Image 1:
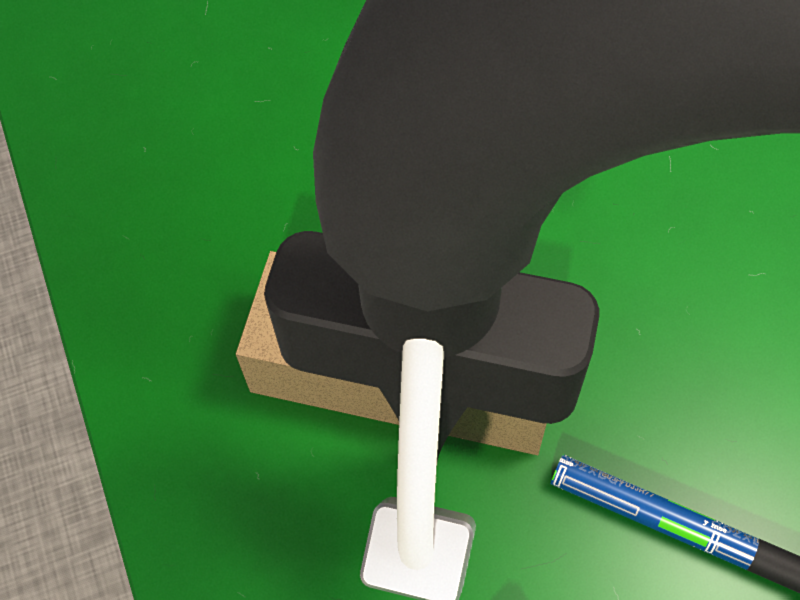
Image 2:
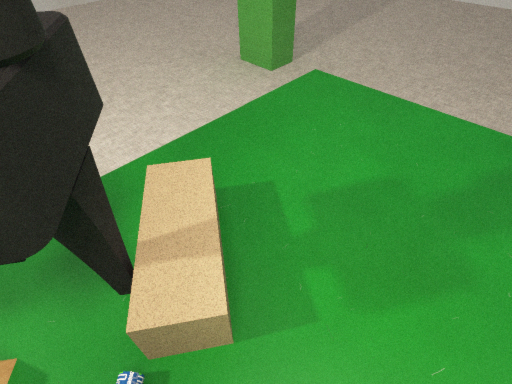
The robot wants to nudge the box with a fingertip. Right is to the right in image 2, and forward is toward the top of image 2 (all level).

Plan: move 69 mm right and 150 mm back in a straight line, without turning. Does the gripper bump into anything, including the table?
Yes.
